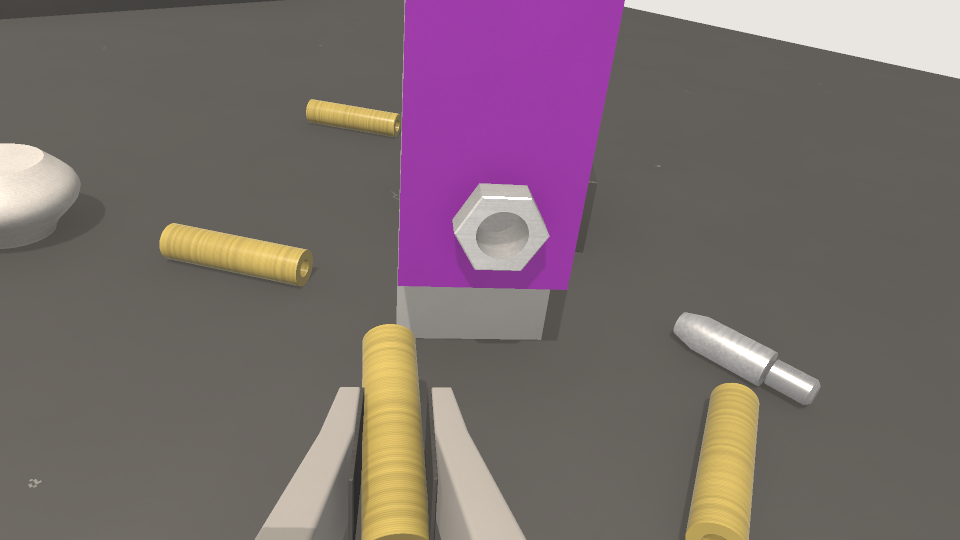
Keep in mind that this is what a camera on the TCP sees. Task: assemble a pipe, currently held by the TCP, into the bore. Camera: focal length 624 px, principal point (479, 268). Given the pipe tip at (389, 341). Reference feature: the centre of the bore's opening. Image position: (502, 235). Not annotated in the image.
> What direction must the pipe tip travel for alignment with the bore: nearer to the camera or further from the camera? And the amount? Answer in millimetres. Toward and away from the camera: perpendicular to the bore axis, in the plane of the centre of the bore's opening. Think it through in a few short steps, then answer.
Tip at (389, 341), bore at (502, 235)
Gap along the axis ≈ 10.8 mm
Pushed straight in, it lands at (390, 314)
Its miss has a component of 69.2 px further from the camera
Scale that way ≈ 3.43 px/mm
Offset = 69.2 / 3.43 = 20.2 mm
Final answer: nearer, 20.2 mm

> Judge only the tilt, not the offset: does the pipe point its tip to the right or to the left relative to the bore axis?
left

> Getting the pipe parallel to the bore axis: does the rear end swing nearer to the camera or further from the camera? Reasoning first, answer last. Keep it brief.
If it were straight, the pipe would be seen about 39° from end-on
It's seen about 49° from end-on
Its rear end leans 49 - 39 = 10° further from the camera, so its tip points nearer to the camera
Final answer: nearer
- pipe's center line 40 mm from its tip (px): (394, 500)
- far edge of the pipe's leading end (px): (392, 358)
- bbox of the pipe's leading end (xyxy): [362, 324, 415, 358]
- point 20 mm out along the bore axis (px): (514, 282)
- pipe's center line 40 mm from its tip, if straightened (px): (382, 480)
